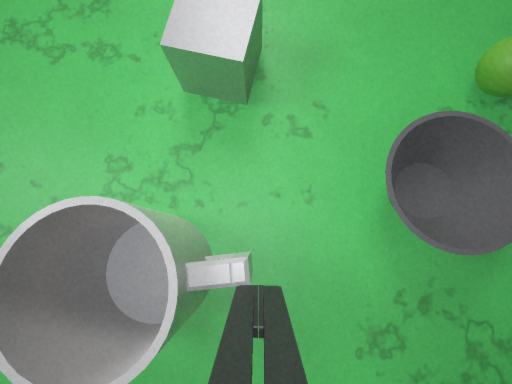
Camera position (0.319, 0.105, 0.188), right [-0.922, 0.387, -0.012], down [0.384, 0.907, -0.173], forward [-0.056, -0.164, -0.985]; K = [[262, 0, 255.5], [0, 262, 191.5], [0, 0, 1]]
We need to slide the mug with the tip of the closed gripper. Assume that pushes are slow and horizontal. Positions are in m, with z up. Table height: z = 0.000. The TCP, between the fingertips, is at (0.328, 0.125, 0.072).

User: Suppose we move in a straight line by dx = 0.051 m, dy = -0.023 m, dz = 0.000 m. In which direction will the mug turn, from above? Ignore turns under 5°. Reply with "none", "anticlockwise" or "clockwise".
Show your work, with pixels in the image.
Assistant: The push goes from (258, 289) to (128, 286).
In the image, it goes mostly left.
The center of mass is at (146, 274). Projected to the push's height, it's at (109, 286).
The push's line passes through the center of mass.
Pushing left, through the center of mass, slides it with almost no turn.
Answer: none

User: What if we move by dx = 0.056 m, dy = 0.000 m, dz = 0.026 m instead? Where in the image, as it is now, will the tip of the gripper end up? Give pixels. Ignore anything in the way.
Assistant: (95, 376)

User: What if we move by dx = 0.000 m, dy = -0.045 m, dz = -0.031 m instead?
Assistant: (228, 203)
